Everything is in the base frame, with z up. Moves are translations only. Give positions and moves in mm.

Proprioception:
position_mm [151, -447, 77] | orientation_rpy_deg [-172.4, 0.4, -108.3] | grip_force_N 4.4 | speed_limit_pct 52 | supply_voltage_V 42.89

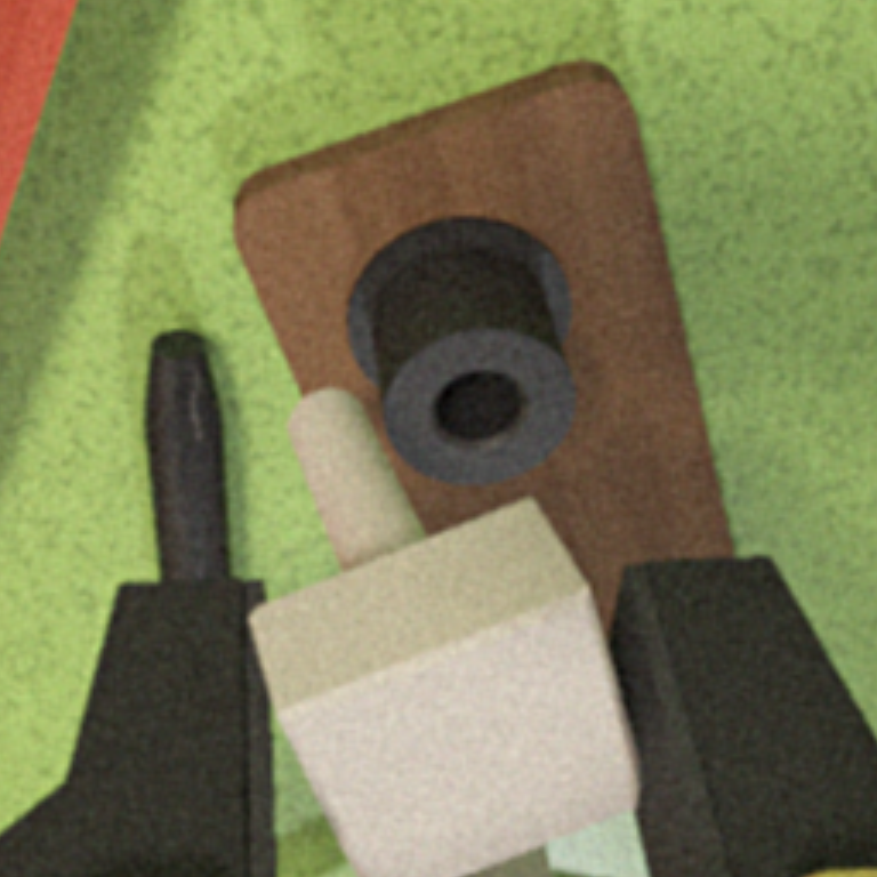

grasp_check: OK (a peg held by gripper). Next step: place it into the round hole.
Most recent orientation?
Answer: [-172.4, 0.4, -108.3]
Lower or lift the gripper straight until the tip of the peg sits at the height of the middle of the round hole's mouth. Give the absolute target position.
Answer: [151, -447, 75]
